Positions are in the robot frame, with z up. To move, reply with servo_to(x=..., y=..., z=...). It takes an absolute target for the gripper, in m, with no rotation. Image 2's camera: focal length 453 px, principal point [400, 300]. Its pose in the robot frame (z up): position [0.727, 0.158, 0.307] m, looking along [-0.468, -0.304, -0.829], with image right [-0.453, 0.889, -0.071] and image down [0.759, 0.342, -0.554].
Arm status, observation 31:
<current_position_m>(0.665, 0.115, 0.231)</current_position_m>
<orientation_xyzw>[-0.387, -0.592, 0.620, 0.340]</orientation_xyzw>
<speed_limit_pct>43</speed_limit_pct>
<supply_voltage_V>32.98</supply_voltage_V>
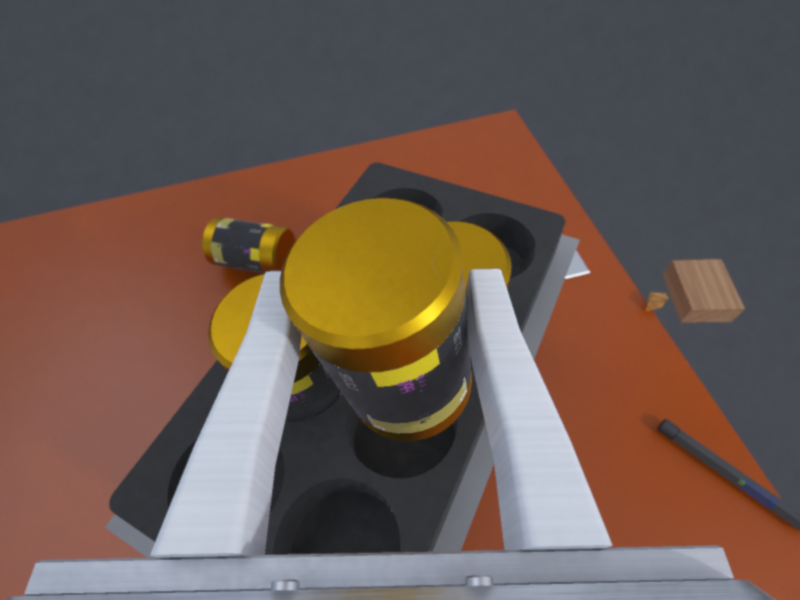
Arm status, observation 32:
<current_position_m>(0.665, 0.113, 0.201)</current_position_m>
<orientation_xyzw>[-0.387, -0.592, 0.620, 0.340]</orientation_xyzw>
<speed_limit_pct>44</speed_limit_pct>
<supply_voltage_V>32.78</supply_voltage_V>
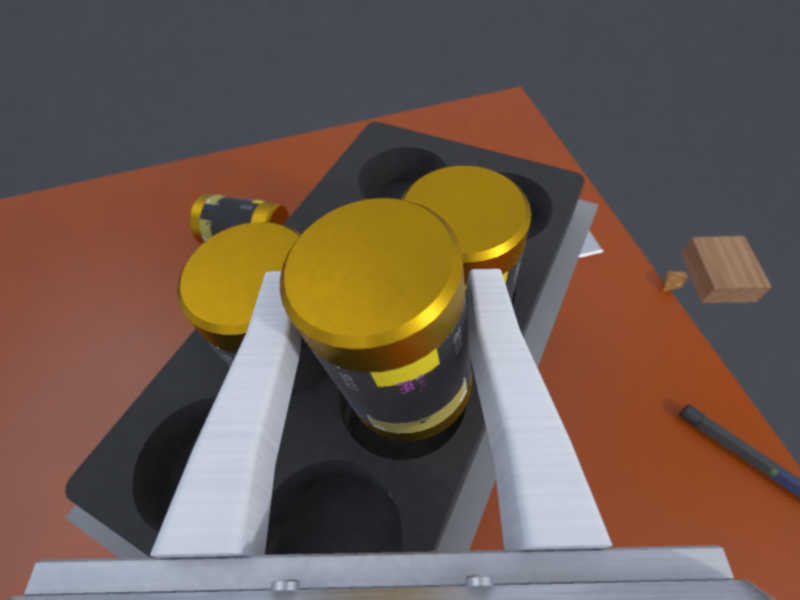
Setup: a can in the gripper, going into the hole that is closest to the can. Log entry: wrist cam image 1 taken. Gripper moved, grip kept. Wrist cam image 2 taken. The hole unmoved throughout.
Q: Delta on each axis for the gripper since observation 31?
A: (0.000, -0.002, -0.030)

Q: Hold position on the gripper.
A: servo_to(x=0.665, y=0.113, z=0.201)

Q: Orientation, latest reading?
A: [-0.387, -0.592, 0.620, 0.340]
